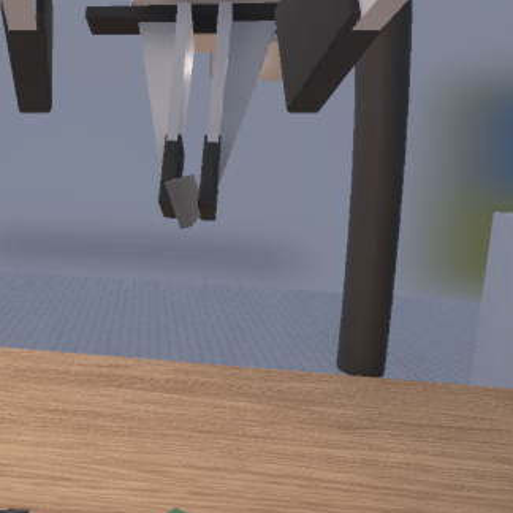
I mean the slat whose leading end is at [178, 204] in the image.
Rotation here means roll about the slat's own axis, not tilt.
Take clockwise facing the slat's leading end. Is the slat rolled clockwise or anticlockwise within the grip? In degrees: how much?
22 deg anticlockwise

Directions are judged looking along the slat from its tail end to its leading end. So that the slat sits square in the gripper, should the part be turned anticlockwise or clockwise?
anticlockwise

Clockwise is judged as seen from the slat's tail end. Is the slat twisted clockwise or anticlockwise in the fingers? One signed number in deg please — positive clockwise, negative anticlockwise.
22

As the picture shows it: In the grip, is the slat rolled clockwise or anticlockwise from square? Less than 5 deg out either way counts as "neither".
anticlockwise
